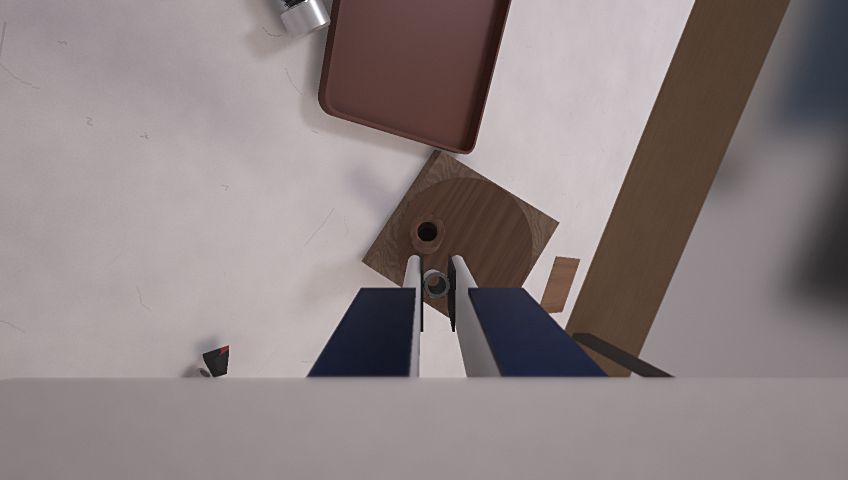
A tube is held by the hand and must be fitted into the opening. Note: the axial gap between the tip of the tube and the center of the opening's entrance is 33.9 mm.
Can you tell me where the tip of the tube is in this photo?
(432, 279)
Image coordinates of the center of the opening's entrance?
(427, 231)
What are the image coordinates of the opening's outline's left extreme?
(417, 231)
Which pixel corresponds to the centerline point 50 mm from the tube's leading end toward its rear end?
(436, 285)
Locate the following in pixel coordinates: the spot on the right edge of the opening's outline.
(437, 231)
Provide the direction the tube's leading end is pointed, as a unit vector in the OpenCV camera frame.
[-0.01, 0.07, 1.00]
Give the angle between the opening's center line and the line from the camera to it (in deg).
8°
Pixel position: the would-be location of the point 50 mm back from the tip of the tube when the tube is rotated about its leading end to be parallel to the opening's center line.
(435, 278)
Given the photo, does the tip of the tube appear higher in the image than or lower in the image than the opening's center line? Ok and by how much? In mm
lower, 31.7 mm
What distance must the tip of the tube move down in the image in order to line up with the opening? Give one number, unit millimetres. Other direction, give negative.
-31.7
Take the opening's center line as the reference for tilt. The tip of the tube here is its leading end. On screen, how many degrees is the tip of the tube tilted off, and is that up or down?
3°, up
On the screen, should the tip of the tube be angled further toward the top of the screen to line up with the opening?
No
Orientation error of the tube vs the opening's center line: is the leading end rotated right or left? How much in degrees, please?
0°
